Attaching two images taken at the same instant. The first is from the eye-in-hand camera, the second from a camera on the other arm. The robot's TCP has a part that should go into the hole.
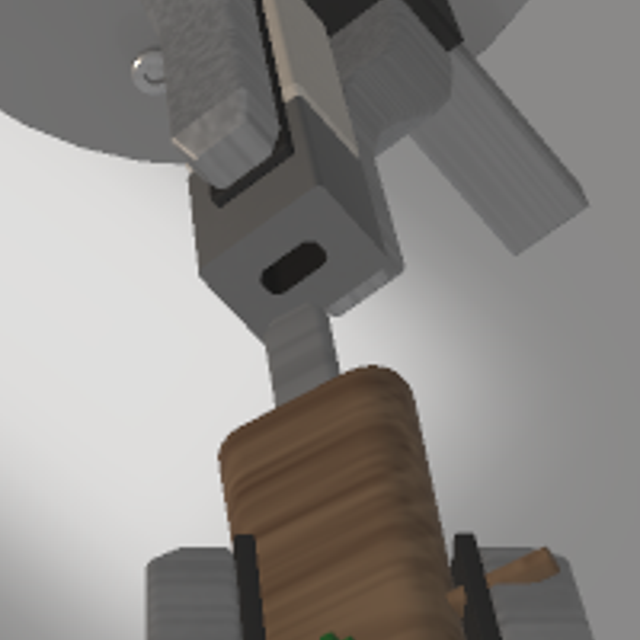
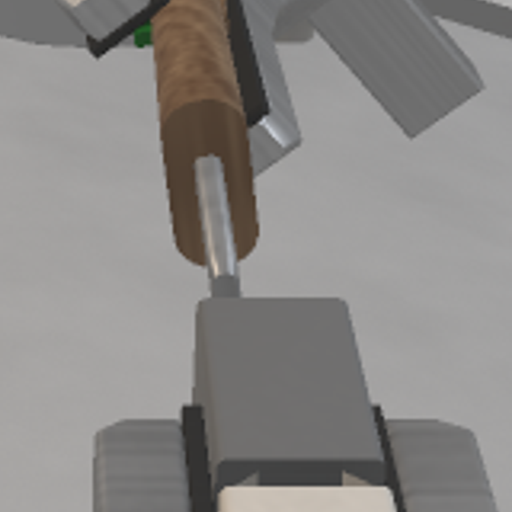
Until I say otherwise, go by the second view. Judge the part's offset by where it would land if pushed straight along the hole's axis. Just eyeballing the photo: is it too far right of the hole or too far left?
It's too far left.
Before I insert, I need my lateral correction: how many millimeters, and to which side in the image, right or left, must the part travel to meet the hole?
1 mm, right
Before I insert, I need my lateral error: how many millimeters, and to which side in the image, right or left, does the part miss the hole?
1 mm, left
